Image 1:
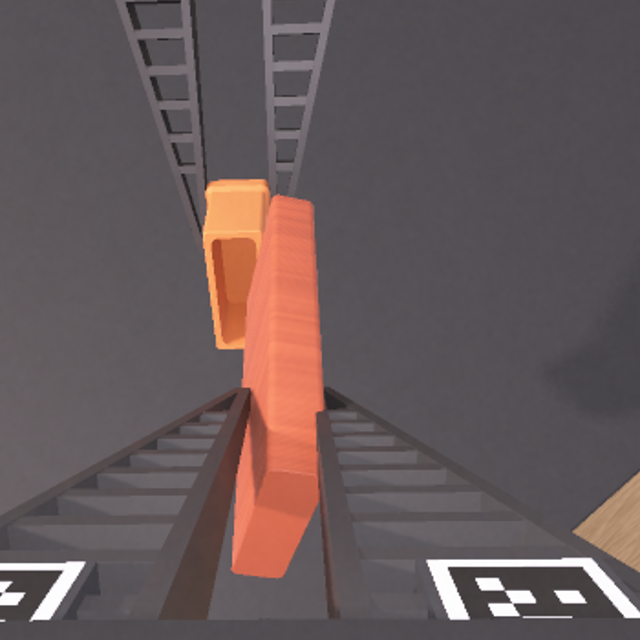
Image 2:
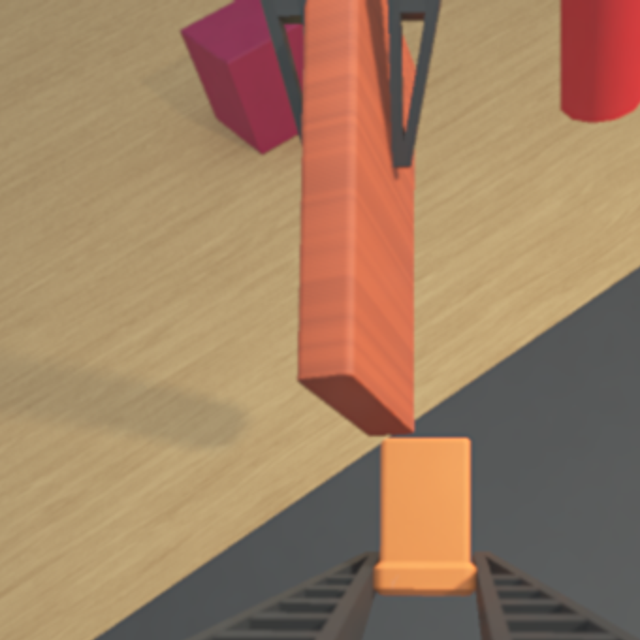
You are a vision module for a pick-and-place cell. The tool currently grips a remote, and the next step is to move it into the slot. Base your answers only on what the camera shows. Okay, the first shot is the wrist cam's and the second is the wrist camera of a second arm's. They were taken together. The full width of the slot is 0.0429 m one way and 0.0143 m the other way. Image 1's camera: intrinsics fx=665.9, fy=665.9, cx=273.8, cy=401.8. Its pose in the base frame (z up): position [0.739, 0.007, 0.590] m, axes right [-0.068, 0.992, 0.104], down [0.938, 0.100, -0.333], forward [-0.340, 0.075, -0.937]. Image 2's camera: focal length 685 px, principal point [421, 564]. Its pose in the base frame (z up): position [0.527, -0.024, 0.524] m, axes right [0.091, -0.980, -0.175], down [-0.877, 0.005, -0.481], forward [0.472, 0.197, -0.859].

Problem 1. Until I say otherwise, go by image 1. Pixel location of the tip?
[278, 256]

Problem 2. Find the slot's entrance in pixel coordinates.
[238, 294]

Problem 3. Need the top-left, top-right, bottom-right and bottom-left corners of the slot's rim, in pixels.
[210, 238], [255, 237], [262, 344], [222, 345]

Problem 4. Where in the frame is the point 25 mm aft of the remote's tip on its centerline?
[277, 308]

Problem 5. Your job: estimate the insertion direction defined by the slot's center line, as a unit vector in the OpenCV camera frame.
[0.02, -0.70, 0.72]

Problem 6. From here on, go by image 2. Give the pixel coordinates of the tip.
[361, 410]

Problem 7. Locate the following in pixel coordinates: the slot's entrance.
[428, 460]

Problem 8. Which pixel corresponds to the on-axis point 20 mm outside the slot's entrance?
[428, 380]

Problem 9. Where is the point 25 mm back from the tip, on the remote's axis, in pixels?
[362, 301]

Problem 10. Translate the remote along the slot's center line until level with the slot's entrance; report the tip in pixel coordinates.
[361, 443]

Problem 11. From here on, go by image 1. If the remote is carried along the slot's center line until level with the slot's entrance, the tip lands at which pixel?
[278, 243]

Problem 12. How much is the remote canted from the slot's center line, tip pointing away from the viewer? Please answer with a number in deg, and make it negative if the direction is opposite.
-3

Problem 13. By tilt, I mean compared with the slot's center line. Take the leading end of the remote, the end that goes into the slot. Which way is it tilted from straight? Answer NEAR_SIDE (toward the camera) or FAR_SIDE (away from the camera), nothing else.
NEAR_SIDE

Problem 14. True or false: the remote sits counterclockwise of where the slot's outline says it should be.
False.

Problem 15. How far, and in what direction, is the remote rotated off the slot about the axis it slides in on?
15 degrees clockwise

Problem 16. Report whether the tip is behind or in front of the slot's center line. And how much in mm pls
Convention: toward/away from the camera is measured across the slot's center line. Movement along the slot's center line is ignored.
20.5 mm in front

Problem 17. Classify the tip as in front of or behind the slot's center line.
in front

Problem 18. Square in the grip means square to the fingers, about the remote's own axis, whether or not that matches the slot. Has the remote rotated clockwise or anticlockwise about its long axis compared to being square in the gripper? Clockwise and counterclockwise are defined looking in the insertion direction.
clockwise
